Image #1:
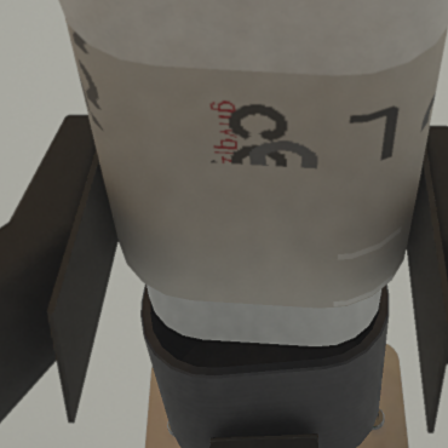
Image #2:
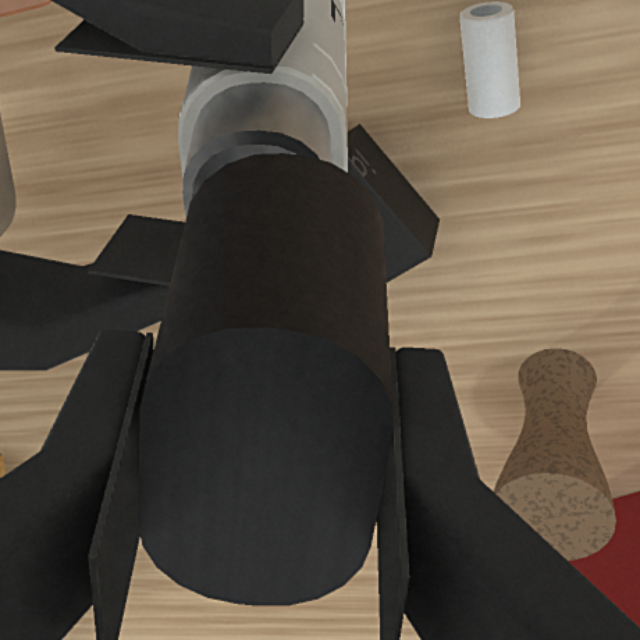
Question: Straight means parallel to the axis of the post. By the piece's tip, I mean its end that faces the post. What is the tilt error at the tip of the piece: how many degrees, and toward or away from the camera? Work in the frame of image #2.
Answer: 2° away from the camera

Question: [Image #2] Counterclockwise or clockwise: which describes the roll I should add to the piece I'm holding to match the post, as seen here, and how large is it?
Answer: Counterclockwise, 8°.

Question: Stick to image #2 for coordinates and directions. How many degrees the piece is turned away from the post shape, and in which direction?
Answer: 8° clockwise

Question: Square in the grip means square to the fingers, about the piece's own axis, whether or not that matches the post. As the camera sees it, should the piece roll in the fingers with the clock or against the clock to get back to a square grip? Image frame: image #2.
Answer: against the clock

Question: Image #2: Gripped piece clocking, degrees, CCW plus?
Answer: -3°

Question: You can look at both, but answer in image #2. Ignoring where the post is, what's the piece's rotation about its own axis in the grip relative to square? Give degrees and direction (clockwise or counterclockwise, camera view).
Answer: 3° clockwise

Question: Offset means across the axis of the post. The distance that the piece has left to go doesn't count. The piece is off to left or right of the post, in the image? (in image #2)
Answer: Right

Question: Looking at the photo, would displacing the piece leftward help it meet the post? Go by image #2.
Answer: Yes

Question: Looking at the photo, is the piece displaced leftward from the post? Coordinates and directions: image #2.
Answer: No
